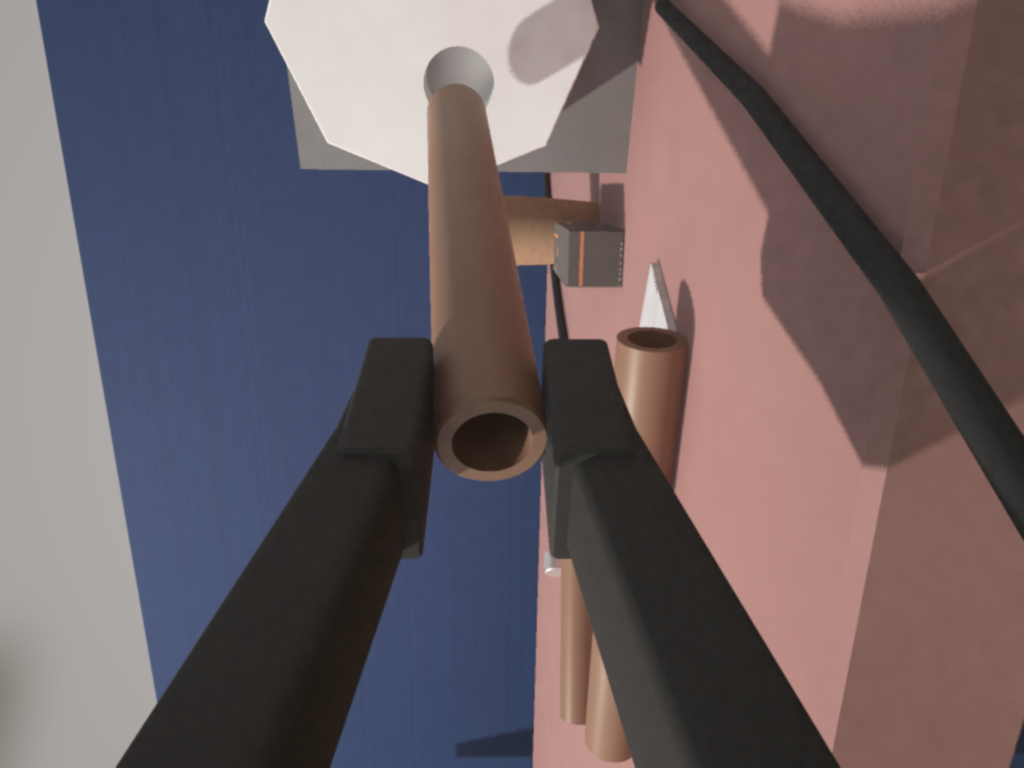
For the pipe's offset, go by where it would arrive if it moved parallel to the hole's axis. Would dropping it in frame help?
No
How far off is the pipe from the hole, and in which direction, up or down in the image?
5.4 mm down
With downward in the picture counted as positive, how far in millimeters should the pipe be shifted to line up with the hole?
-5.4 mm
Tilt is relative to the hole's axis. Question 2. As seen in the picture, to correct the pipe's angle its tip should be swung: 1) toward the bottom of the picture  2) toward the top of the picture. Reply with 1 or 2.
1
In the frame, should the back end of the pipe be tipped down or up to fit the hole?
up
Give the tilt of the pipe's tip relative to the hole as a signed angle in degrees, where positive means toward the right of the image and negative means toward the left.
-4.5°
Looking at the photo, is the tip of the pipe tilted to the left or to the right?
To the left.
